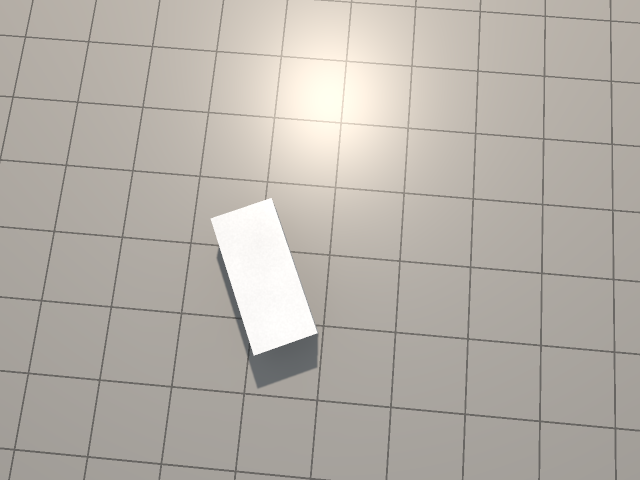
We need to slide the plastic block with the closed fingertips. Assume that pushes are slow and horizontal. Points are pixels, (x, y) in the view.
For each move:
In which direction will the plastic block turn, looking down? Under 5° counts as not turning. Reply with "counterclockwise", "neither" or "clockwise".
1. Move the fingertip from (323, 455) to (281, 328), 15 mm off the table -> neither
